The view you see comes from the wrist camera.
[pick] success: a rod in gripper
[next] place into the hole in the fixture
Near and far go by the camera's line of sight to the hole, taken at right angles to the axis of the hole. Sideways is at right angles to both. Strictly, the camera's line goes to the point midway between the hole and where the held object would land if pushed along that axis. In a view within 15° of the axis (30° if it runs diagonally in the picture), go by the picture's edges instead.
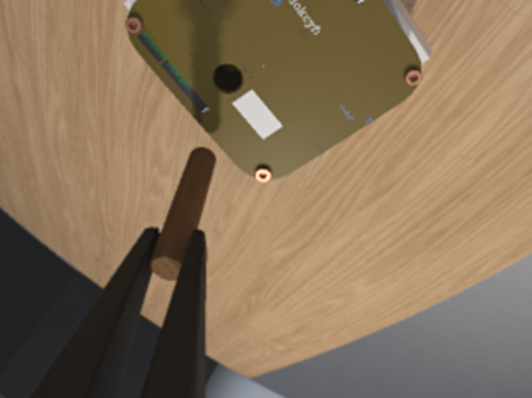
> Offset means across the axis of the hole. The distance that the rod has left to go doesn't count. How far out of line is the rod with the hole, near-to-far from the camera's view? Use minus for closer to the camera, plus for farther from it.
+24 mm
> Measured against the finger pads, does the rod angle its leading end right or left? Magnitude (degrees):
0°
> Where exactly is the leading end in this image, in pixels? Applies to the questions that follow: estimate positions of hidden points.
(203, 158)
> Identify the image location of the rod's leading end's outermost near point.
(206, 148)
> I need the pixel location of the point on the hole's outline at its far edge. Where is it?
(222, 91)
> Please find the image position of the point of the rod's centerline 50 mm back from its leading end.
(168, 266)
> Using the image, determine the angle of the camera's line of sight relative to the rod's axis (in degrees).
32°
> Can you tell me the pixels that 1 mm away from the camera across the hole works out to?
3.0
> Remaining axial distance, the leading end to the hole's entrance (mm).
9 mm
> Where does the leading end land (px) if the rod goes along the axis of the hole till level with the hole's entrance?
(207, 144)
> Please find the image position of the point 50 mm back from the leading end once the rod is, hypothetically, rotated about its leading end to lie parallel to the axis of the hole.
(167, 267)
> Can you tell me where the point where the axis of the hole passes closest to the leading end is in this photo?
(223, 89)
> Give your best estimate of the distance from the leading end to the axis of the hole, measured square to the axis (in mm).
24 mm
